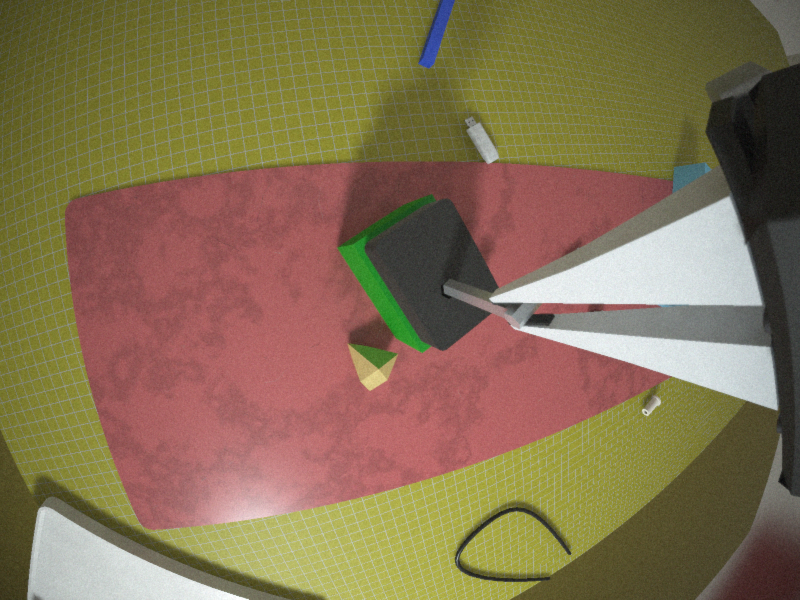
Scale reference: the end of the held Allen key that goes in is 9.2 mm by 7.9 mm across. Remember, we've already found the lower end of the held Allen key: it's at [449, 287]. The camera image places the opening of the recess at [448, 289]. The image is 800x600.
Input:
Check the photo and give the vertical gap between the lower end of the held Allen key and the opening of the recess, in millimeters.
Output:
2.2
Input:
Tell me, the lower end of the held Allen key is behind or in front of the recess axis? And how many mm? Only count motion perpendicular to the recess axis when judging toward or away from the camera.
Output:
0.7 mm in front
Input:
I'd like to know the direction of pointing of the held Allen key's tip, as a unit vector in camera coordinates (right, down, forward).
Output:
[-0.41, -0.22, 0.89]
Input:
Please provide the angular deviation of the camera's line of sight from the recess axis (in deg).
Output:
27
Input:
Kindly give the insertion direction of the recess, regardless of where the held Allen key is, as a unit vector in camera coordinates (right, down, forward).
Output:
[-0.34, -0.09, 0.94]
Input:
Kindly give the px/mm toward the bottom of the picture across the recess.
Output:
1.9
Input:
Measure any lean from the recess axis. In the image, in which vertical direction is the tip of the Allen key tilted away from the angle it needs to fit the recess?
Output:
Up
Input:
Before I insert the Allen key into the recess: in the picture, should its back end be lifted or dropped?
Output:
Lifted
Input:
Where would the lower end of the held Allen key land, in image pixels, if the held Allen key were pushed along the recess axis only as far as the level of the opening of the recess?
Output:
[447, 286]
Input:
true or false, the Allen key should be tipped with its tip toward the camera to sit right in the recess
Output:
false
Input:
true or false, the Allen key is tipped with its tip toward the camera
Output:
true
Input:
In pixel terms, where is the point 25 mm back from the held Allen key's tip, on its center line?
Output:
[478, 297]
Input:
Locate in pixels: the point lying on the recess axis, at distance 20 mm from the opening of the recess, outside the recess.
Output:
[468, 292]
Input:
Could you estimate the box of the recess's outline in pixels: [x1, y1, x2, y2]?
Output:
[441, 280, 456, 298]
